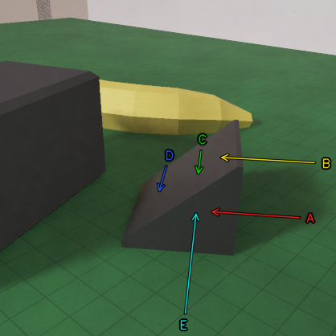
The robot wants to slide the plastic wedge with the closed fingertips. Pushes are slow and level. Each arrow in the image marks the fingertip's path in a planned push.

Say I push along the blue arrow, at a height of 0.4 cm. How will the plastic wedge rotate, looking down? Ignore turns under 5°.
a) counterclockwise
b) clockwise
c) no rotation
a
